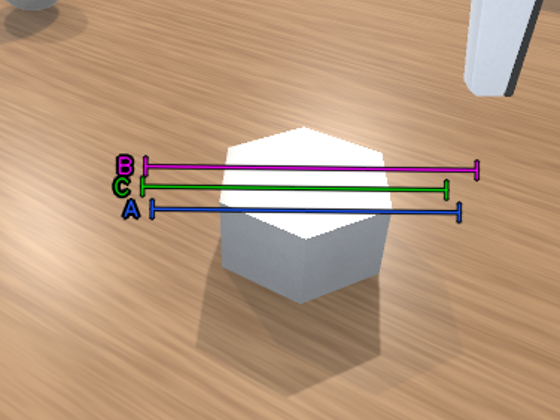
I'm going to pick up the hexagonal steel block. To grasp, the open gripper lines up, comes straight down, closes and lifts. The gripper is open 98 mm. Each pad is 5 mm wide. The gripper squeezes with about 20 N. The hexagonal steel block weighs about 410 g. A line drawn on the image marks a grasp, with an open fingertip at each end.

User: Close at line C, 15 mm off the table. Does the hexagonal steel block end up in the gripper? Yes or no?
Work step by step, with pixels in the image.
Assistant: Open fingertips: (142, 186) and (446, 190)
Way in: clear.
The fingers overlap it by 10 mm from their tips.
Width at the pads: 48 mm
Once gripped, the pads press on it head-on.
Weight: about 410 g
Center of mass: (302, 209), 8 mm horizontally from the middle of where it's gripped
The pads can hold that.
Answer: Yes
